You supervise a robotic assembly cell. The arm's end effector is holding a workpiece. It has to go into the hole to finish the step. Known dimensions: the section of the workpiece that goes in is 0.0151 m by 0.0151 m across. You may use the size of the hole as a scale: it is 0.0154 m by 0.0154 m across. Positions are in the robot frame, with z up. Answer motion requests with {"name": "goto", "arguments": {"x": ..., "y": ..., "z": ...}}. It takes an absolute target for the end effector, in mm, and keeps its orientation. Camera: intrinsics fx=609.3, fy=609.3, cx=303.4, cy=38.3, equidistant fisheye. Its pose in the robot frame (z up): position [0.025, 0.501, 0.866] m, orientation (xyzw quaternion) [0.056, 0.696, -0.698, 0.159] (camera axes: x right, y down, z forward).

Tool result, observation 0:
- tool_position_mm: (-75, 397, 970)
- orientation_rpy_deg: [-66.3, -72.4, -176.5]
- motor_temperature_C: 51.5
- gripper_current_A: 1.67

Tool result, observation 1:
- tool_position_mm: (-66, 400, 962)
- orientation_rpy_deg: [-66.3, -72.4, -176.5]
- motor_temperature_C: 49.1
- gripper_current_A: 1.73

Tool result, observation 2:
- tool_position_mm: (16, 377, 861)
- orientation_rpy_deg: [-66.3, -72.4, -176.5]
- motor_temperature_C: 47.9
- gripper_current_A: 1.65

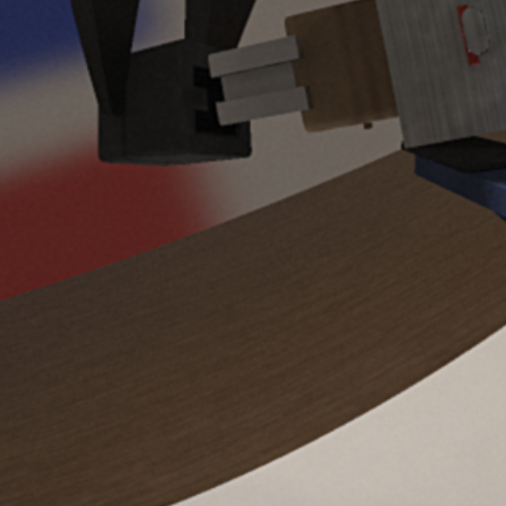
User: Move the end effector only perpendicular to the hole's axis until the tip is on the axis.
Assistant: {"name": "goto", "arguments": {"x": 14, "y": 372, "z": 858}}
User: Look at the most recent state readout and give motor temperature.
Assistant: 47.9 C
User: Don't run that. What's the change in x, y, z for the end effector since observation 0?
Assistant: (91, -20, -109)
